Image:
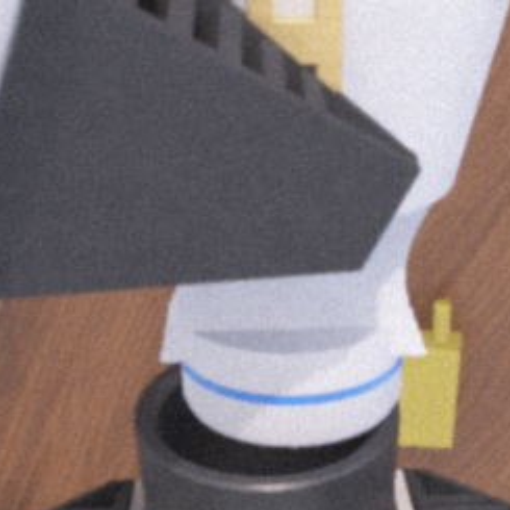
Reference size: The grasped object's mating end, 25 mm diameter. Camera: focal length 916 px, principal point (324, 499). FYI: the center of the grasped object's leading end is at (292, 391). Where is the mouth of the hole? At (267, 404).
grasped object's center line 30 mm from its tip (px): (287, 119)
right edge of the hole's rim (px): (375, 402)
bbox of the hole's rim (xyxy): [157, 349, 376, 470]
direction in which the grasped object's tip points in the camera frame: [0.00, 0.82, 0.58]
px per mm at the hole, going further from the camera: 4.8
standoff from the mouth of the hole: 1.0 mm
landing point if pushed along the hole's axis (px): (293, 398)
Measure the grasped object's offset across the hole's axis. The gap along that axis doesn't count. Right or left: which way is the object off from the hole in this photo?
It's off to the right.
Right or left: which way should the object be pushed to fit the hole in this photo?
It should be pushed to the left.
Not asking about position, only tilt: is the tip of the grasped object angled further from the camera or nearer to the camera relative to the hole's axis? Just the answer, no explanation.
nearer
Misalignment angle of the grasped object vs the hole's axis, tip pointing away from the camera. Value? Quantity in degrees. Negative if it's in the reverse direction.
-4
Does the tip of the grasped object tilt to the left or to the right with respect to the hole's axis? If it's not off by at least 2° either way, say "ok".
ok
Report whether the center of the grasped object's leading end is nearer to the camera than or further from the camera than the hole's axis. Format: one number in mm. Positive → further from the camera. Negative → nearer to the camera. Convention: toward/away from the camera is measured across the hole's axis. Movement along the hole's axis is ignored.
+1.1
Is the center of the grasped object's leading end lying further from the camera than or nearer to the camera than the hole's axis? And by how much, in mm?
further, 1.1 mm
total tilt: 4°
